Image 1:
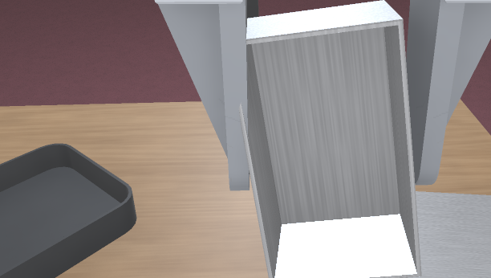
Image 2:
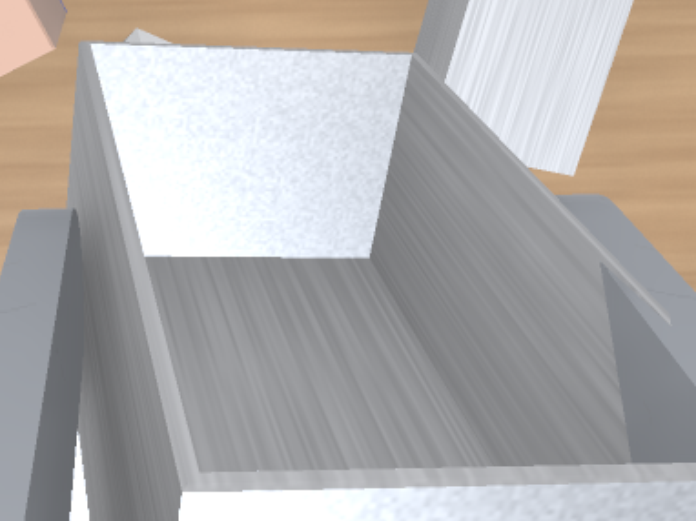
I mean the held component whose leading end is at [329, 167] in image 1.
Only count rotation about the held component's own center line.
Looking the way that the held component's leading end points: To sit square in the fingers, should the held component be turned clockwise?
no
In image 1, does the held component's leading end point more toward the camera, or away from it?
toward
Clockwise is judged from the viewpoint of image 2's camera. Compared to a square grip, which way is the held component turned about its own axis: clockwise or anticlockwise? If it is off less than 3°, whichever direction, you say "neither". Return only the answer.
anticlockwise
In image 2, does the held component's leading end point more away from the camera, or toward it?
toward
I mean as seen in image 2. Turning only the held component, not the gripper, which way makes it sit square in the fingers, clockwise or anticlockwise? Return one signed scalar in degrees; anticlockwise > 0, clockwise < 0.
-8
